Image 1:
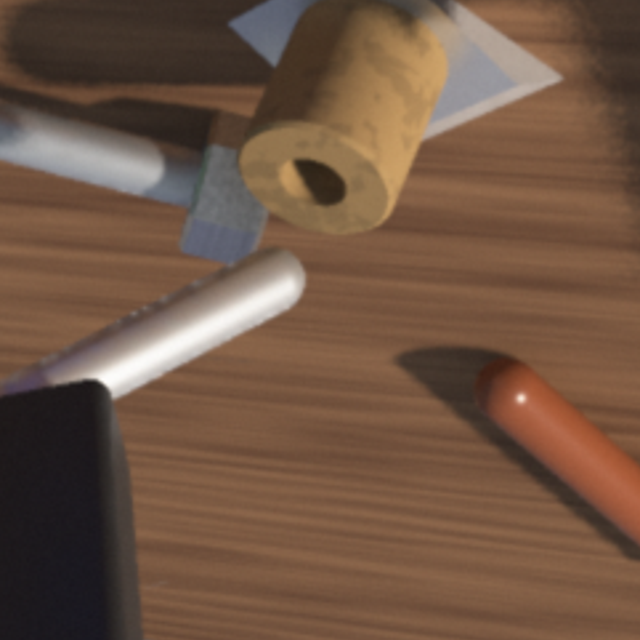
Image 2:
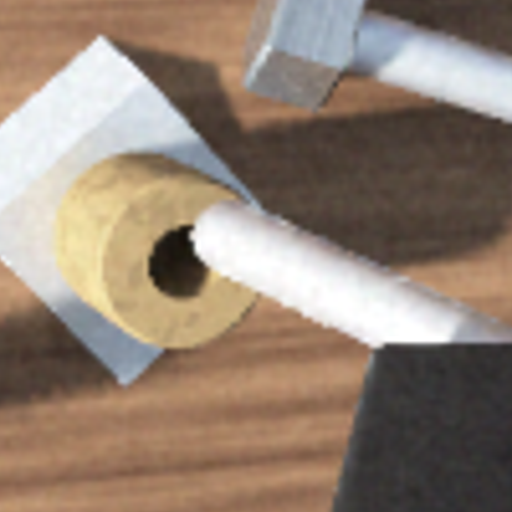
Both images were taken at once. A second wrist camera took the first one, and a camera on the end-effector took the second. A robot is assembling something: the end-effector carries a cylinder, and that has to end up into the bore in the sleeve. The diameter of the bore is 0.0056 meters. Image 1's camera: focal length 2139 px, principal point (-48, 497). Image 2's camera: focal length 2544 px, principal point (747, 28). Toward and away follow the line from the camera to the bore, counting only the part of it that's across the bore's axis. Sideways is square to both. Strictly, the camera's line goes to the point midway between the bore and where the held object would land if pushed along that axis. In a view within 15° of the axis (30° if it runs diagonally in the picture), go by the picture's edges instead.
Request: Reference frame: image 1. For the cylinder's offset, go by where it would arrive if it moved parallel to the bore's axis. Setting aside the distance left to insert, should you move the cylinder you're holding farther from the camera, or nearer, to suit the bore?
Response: Nearer

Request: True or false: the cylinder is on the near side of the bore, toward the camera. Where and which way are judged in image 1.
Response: False

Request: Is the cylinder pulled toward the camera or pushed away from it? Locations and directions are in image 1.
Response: pushed

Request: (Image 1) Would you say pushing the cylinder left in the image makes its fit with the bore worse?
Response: No

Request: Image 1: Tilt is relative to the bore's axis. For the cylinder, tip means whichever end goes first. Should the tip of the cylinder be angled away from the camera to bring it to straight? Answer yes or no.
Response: no

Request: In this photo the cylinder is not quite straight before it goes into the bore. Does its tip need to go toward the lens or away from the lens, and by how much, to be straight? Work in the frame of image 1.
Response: Toward the lens, 5°

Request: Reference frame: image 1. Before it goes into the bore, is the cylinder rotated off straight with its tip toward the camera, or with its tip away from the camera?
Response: It's rotated with its tip away from the camera.

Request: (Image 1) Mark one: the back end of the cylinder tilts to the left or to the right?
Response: left

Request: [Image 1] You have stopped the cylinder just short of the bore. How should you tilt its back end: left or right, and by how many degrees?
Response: Right, 33°
